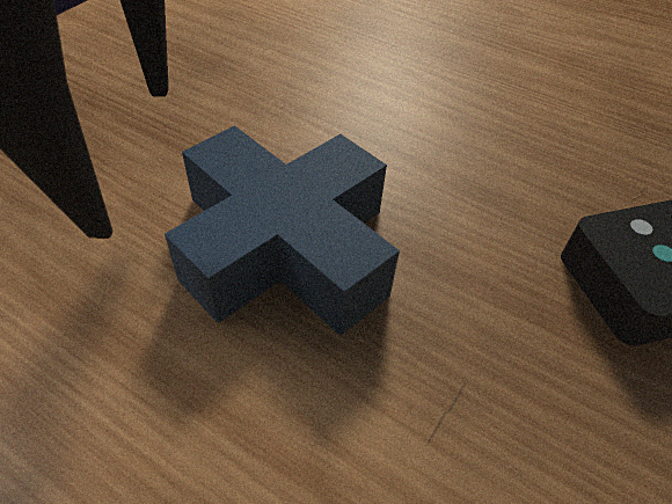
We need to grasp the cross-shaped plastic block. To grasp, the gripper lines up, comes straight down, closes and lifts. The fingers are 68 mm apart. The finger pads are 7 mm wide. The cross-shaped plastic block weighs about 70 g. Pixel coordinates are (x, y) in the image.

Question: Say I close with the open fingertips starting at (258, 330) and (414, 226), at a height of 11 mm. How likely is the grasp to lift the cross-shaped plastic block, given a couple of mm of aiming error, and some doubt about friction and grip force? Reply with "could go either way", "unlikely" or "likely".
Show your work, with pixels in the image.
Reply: Way in: clear.
The fingers overlap it by 13 mm from their tips.
Width at the pads: 23 mm
Once gripped, the pads press on it head-on.
Weight: about 70 g
Center of mass: (283, 222), 30 mm horizontally from the middle of where it's gripped
The pads can hold that.
Answer: likely
